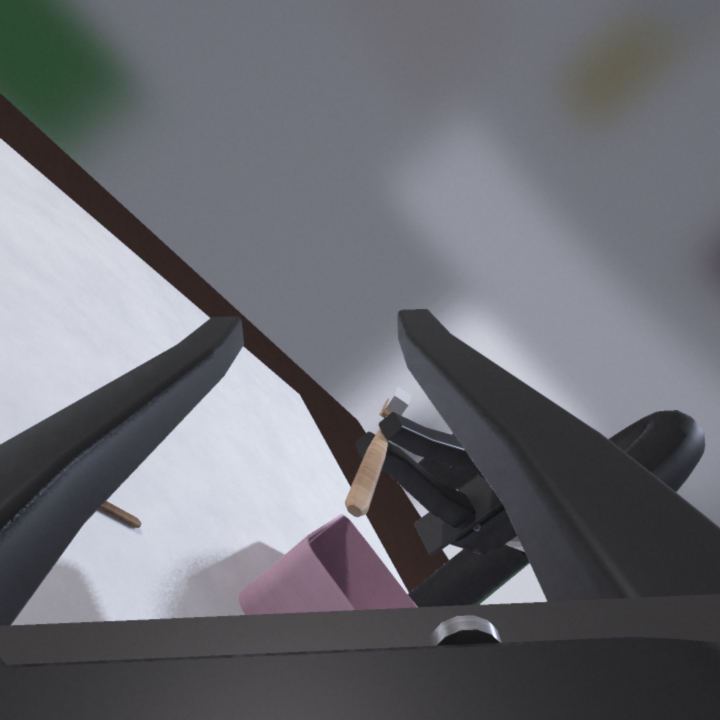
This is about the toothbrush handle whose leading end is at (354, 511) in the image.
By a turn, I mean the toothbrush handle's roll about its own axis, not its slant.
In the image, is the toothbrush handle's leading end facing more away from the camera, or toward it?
Toward
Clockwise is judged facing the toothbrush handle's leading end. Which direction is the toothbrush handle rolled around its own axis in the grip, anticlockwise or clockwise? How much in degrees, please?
Anticlockwise, 15°
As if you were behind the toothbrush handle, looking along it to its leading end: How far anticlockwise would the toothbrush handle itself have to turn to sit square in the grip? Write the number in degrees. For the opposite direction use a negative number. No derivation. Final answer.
15
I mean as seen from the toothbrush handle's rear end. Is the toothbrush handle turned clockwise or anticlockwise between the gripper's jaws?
Clockwise
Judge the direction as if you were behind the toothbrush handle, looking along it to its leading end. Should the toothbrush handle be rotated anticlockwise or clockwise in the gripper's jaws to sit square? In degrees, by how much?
Anticlockwise, 15°
